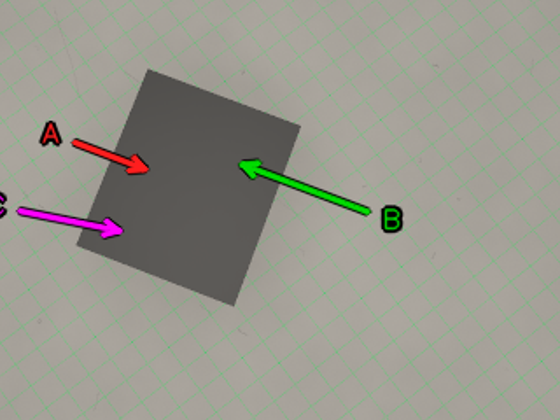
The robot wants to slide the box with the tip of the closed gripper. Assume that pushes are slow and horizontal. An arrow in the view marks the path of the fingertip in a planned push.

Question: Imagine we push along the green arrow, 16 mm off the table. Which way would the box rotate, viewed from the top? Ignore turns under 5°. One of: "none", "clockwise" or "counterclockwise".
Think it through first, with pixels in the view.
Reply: The push goes from [367, 211] to [242, 164].
In the view, it goes mostly left.
The center of mass is at [190, 188].
The push's line passes above the center of mass.
Pushing left, above the center of mass, turns it counterclockwise.
Answer: counterclockwise
